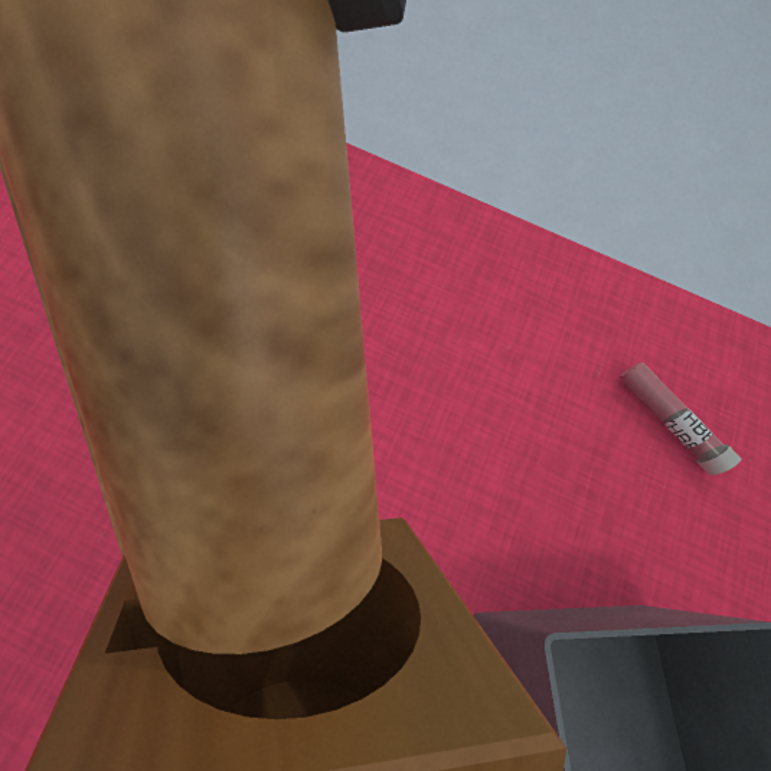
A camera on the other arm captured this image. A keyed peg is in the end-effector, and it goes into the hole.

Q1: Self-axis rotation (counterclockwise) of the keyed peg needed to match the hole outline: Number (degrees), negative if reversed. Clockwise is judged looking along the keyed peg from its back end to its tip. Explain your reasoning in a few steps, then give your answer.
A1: Across its tip, its midline runs from (162, 547) to (391, 583)
Matched to the hole, that would run from (133, 588) to (388, 538)
So it's rolled about 30° clockwise
Answer: 30
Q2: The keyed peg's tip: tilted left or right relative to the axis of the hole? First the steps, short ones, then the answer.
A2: Tip at (264, 563)
50 mm back along its center line: (193, 198)
If it were straight, that would be at (236, 199)
The difference has a component of 41.4 px left
At about 8.67 px/mm, that's 41.4 / 8.67 = 4.8 mm
Its back end leans asin(4.8 / 50) = 6° that way, so its tip points right
Answer: right
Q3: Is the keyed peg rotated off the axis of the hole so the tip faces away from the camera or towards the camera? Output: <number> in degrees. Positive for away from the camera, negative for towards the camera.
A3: 3
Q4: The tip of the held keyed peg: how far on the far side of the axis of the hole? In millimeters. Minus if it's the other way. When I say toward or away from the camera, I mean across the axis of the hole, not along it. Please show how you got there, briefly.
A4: Tip at (264, 563), hole at (289, 603)
Gap along the axis ≈ 3.8 mm
Pushed straight in, it lands at (265, 585)
Its miss has a component of 20.6 px away from the camera
Scale that way ≈ 4.31 px/mm
Offset = 20.6 / 4.31 = 4.8 mm
Answer: 4.8
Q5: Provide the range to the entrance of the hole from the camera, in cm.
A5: 7.0 cm
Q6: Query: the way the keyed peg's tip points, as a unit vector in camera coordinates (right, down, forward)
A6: [0.13, 0.93, 0.33]
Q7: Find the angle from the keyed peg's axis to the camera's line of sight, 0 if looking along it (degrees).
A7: 54
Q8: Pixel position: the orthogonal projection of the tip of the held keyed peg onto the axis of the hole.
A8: (288, 580)
